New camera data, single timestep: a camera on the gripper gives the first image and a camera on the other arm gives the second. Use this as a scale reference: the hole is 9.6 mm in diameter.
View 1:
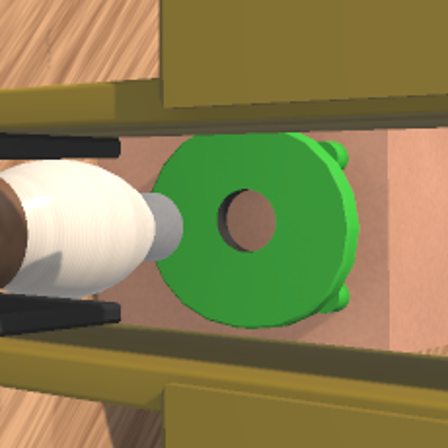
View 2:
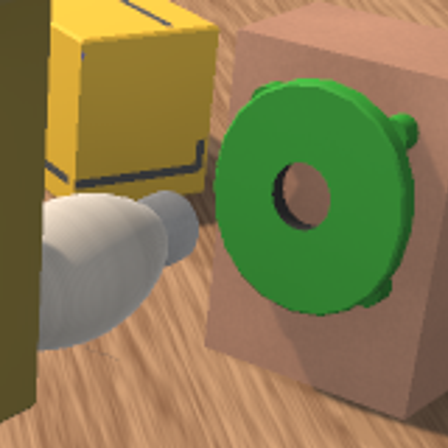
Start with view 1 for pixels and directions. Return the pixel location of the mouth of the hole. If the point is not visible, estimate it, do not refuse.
(245, 220)
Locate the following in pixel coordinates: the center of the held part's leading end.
(154, 226)
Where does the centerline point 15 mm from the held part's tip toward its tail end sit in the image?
(85, 228)
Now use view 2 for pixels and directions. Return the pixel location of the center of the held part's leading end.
(171, 225)
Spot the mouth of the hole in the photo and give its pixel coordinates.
(300, 196)
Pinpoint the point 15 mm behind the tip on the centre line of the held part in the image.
(98, 258)
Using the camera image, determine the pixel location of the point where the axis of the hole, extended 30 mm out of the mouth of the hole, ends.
(175, 256)
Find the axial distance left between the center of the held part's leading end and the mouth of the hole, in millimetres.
31.8
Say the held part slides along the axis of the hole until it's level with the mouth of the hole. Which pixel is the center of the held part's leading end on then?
(306, 164)
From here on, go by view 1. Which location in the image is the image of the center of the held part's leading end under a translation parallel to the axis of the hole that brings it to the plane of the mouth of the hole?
(275, 222)
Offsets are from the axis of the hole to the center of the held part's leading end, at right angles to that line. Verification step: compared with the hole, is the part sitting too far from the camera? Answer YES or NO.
NO
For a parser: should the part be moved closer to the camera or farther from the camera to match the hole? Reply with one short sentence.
It should be moved farther from the camera.
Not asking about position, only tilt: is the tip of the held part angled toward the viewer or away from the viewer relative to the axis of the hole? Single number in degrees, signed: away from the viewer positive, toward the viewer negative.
0
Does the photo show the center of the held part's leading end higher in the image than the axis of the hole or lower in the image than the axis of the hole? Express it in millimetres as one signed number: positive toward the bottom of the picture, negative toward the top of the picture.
0.4
